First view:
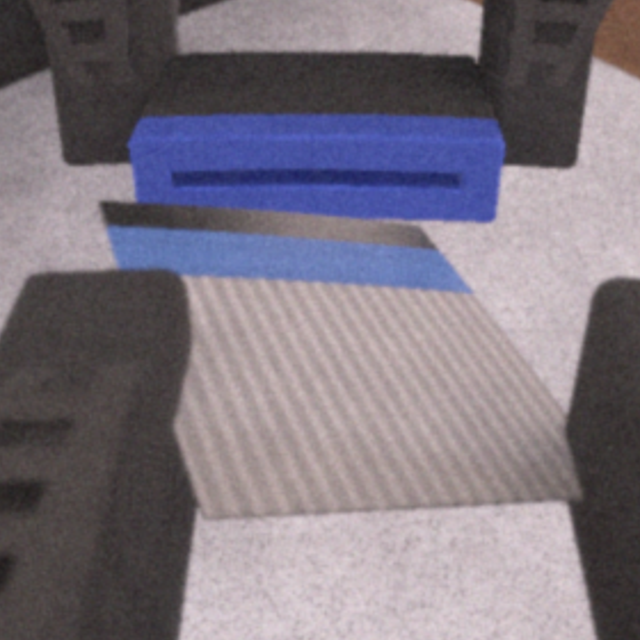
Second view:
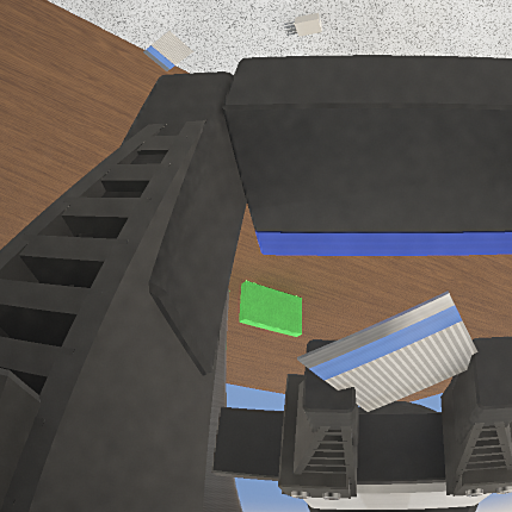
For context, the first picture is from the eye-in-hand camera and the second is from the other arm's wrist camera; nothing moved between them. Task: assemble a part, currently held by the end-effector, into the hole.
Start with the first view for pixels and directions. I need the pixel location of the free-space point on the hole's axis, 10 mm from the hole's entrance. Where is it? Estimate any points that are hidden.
(312, 232)
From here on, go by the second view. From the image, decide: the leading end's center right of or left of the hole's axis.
left
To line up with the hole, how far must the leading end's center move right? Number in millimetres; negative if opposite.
+3
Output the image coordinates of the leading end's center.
(371, 327)
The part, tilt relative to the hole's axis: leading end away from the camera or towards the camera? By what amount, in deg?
towards, 2 degrees
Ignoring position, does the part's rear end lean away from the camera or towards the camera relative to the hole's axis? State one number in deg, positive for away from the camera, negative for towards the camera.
+2
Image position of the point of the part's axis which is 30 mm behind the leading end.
(422, 386)
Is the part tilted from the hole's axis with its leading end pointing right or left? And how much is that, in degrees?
left, 20 degrees
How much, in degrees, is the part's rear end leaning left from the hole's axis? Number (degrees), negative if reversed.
-20
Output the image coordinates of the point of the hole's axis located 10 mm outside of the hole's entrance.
(391, 271)
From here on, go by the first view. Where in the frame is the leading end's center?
(268, 213)
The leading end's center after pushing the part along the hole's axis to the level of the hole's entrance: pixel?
(281, 123)
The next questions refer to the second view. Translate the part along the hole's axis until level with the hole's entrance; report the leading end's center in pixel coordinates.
(370, 265)
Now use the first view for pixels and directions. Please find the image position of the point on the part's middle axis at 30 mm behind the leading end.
(433, 489)
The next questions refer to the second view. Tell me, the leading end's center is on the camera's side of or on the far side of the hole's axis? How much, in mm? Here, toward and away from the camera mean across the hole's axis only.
camera's side, 6 mm
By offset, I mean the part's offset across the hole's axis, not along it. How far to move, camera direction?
6 mm away from the camera.
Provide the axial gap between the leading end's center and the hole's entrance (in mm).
17 mm
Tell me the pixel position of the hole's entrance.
(394, 229)
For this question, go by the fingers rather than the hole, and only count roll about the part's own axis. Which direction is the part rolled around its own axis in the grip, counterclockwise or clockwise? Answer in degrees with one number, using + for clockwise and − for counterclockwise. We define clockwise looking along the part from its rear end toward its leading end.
+17
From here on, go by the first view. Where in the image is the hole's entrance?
(316, 179)
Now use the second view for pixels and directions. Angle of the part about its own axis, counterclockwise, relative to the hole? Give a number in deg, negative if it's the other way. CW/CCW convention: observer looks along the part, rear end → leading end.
-16
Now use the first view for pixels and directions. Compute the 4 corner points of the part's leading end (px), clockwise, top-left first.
(107, 200), (413, 224), (411, 230), (106, 206)
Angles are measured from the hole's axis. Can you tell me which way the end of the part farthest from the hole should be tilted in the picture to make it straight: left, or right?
Left
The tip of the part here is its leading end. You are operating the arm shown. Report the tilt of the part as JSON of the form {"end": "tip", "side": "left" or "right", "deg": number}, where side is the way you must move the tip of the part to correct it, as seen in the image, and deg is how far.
{"end": "tip", "side": "right", "deg": 20}
